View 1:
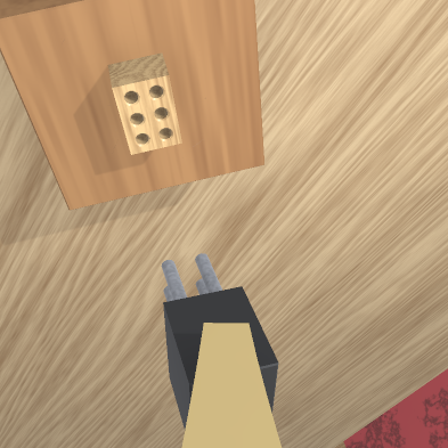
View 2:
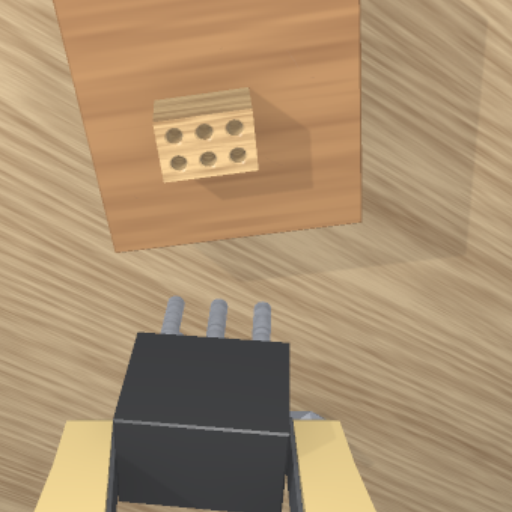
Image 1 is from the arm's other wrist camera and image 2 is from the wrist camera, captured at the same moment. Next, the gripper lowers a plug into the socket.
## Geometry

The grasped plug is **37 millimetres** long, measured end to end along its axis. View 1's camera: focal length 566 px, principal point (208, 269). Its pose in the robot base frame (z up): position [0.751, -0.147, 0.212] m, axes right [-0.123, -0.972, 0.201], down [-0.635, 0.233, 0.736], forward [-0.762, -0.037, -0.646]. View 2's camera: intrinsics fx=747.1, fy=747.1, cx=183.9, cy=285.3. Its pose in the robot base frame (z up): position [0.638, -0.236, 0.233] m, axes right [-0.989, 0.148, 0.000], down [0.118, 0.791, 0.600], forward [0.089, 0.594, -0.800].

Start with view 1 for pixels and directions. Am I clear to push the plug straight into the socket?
No. Tilt the plug's tail end 5° left and 6° to the far side, pivoting on its tip. Twist it 8° counterclockwise, as seen from its tail end. Move the plug 0.8 mm right. Then push it straight in.

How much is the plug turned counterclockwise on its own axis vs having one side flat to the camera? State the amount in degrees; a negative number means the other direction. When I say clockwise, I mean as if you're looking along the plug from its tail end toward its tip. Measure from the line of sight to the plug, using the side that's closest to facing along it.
-13
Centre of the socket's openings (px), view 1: (149, 117)
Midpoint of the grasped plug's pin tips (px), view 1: (186, 286)
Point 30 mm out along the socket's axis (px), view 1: (162, 175)
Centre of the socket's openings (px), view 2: (206, 146)
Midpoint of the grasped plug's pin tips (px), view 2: (218, 323)
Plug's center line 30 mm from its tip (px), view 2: (204, 435)
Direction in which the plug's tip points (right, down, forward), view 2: [0.11, -0.53, 0.84]
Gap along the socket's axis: 72.0 mm
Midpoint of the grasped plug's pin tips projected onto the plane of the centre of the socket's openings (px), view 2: (208, 149)
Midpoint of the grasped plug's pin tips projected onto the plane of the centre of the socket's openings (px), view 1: (146, 118)
